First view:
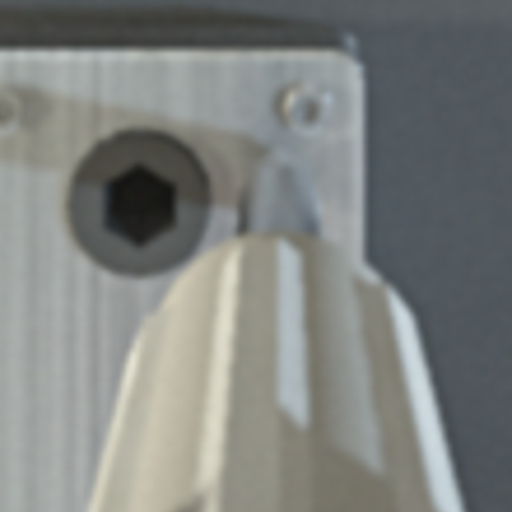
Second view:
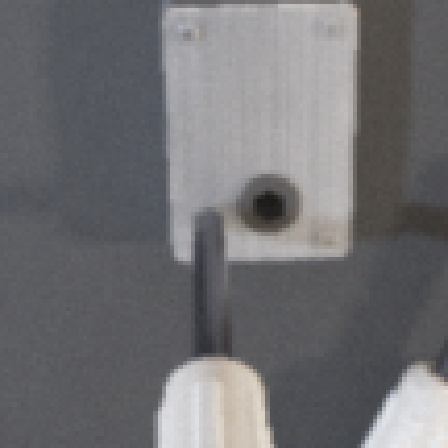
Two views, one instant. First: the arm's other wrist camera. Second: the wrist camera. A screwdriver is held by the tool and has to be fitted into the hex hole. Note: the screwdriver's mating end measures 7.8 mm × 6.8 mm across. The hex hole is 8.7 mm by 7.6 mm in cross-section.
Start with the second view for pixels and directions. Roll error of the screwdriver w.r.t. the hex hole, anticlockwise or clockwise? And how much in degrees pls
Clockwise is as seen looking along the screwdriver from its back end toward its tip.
0 degrees
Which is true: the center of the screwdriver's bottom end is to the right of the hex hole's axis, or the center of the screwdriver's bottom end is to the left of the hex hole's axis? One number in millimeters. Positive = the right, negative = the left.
-14.3
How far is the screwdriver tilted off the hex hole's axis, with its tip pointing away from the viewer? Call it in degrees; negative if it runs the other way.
-6
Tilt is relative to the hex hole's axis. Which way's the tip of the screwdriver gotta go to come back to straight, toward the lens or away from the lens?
Away
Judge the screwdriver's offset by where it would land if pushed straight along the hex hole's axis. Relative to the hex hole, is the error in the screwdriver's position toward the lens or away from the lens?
Away from the lens
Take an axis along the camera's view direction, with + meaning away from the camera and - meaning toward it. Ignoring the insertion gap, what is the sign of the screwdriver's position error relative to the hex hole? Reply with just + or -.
+
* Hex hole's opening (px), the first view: (138, 205)
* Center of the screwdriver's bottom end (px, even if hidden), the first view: (279, 186)
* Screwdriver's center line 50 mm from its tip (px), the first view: (279, 316)
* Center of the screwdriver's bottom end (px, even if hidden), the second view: (208, 220)
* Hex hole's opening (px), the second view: (269, 206)
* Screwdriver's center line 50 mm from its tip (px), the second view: (212, 353)
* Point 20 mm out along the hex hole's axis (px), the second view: (275, 245)
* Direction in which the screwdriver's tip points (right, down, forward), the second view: [-0.01, -0.50, 0.87]
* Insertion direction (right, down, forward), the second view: [-0.01, -0.41, 0.91]
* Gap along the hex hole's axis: 1.3 mm
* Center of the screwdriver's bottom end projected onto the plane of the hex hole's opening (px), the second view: (208, 217)
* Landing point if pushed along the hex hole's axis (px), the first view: (279, 182)
